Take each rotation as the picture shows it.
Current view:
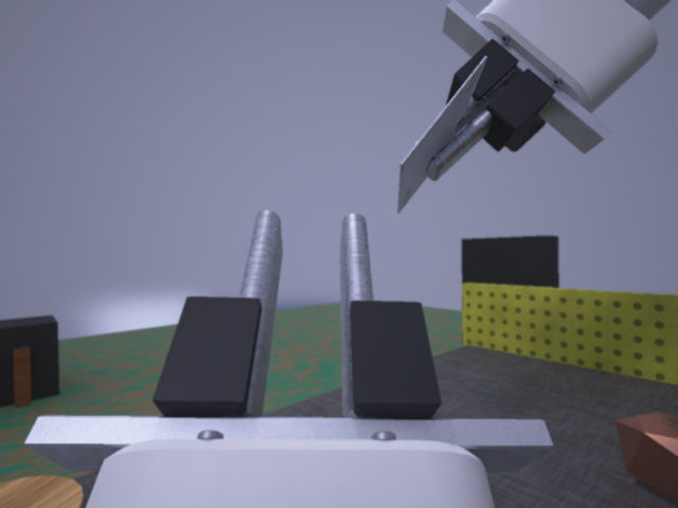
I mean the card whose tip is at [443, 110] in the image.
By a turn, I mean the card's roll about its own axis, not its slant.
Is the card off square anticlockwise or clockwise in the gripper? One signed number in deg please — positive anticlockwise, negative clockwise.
9
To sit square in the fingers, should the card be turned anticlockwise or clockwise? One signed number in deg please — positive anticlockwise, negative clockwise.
-9
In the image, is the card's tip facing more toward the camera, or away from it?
toward
